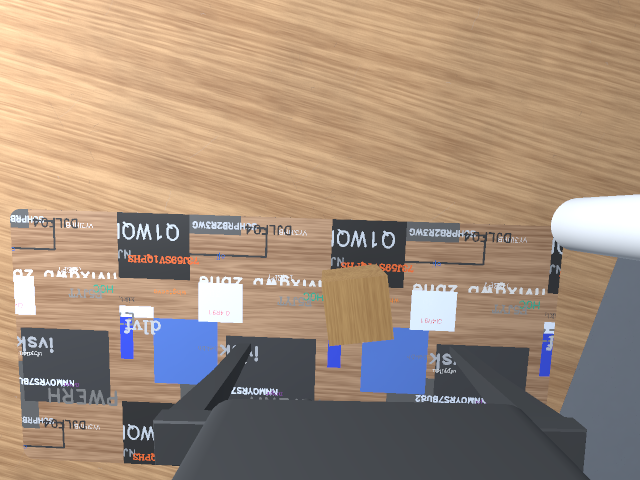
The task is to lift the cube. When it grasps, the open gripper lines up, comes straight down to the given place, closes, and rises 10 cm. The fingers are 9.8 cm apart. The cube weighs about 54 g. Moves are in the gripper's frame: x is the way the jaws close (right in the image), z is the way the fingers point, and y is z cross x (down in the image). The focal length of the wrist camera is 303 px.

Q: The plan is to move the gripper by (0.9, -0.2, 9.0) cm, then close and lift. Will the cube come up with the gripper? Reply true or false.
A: true

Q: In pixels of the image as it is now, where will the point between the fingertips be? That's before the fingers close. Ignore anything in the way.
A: (352, 295)

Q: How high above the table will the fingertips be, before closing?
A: 1.2 cm
